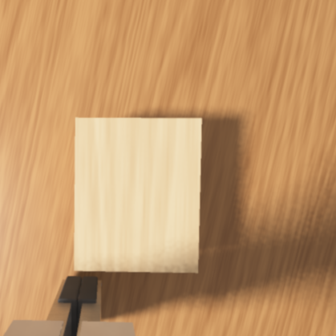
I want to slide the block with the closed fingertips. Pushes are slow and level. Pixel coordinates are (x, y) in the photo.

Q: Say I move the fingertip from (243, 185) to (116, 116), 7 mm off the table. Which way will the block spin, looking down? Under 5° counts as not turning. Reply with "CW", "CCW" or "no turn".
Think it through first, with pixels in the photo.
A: In the photo, it goes mostly left.
The center of mass is at (132, 193).
The push's line passes above the center of mass.
Pushing left, above the center of mass, turns it counterclockwise.
Answer: CCW
